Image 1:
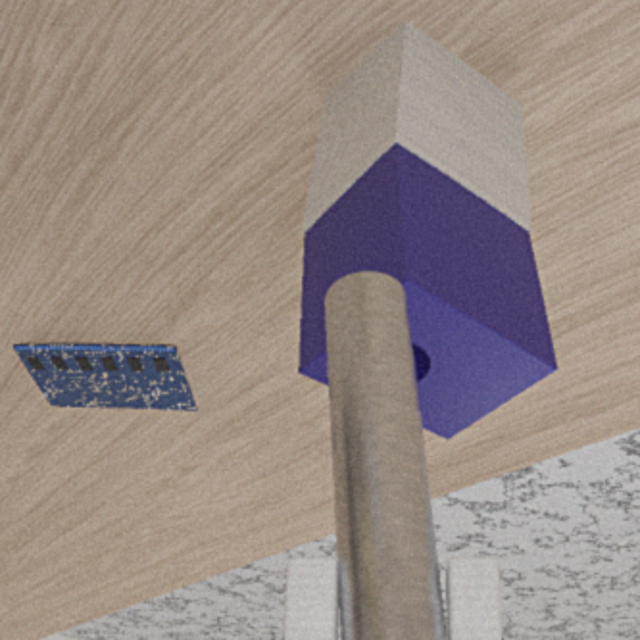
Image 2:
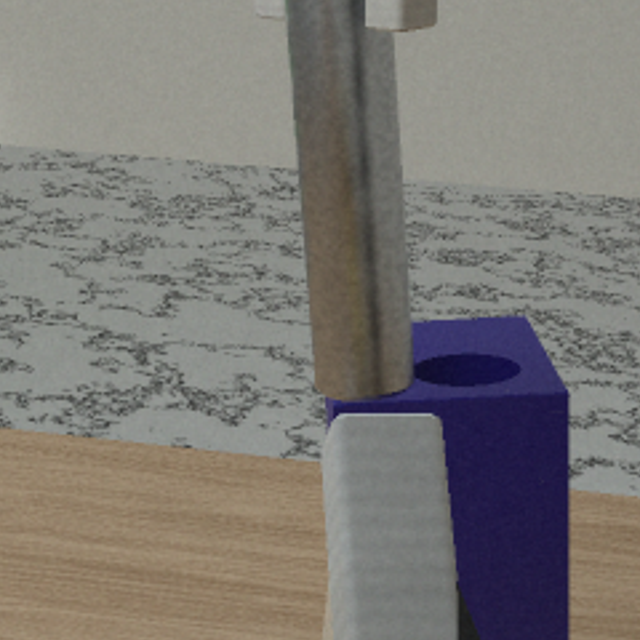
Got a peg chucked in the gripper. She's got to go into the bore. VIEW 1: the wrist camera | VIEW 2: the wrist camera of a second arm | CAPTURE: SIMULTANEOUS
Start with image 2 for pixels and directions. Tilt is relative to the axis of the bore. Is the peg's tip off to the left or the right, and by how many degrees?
The right, 2.0°
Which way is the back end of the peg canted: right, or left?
It's canted left.
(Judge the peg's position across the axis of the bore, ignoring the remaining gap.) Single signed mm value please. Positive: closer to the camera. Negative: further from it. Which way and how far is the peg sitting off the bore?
23
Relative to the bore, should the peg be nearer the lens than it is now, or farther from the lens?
Farther
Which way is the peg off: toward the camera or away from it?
Toward the camera, 23 mm.
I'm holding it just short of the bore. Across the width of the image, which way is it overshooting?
To the left.
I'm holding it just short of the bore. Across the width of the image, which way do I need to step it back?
To the right.
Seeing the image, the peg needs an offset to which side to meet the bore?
The right
